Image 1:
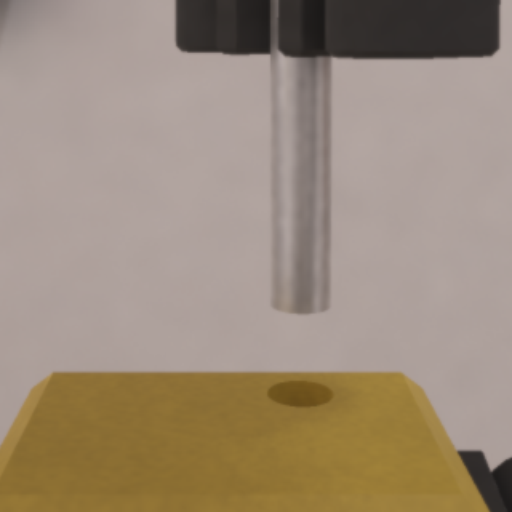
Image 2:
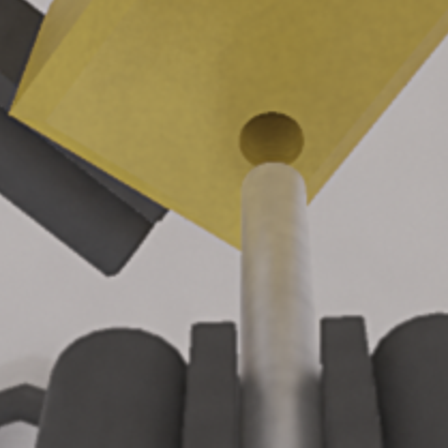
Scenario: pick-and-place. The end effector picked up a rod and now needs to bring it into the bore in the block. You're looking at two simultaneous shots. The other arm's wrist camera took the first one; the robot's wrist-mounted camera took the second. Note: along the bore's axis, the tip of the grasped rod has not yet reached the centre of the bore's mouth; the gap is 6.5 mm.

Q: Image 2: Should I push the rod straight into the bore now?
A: Yes. It's lined up and straight, so slide it straight in.
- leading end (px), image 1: (300, 304)
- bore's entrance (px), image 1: (300, 393)
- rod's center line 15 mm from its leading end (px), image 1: (301, 97)
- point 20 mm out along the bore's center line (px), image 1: (301, 117)
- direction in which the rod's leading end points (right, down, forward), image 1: [0.00, 1.00, 0.04]
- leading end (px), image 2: (273, 191)
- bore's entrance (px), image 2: (271, 141)
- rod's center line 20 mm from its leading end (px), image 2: (280, 405)
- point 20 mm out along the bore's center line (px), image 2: (278, 323)
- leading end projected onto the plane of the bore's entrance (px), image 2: (271, 141)
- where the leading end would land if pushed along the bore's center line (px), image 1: (300, 393)
